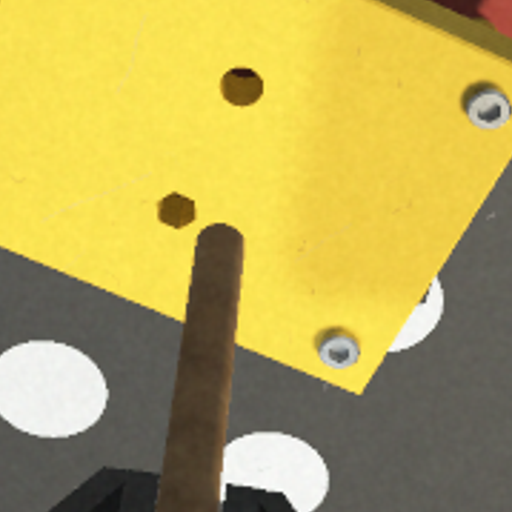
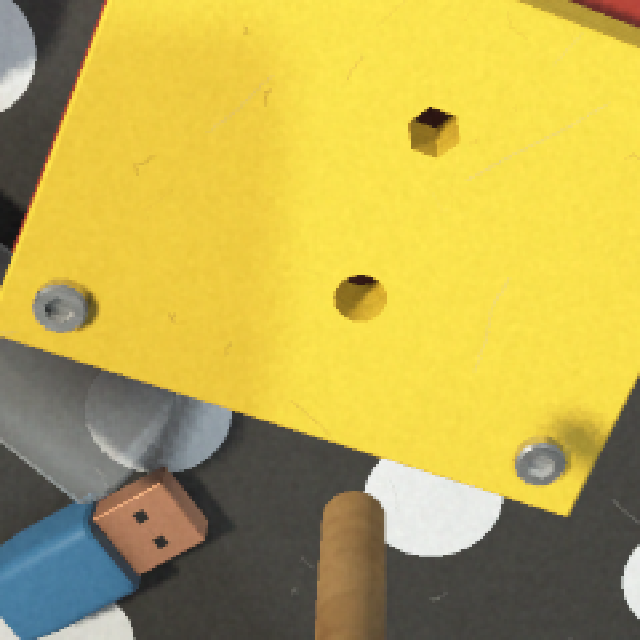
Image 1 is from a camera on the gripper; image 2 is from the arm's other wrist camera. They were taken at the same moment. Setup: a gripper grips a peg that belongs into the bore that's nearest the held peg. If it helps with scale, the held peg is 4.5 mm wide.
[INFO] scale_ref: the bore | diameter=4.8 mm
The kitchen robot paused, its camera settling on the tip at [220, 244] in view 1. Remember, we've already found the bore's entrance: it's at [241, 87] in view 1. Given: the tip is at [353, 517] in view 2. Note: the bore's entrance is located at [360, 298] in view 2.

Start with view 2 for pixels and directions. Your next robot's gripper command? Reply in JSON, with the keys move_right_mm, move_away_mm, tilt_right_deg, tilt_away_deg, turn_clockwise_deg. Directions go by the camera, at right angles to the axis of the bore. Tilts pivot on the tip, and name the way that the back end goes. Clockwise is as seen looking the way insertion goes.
{"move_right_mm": -0.1, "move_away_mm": -0.1, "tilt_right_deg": 0, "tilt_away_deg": 0, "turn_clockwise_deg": 0}
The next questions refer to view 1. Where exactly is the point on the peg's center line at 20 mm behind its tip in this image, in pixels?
[203, 378]
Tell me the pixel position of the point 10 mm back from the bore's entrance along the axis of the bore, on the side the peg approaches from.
[235, 131]
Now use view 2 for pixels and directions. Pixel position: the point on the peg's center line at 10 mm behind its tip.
[350, 614]
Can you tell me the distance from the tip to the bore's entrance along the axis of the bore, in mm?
31.6
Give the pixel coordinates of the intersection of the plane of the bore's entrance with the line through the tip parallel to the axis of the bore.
[361, 299]
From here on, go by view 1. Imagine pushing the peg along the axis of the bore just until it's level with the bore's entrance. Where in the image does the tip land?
[240, 86]
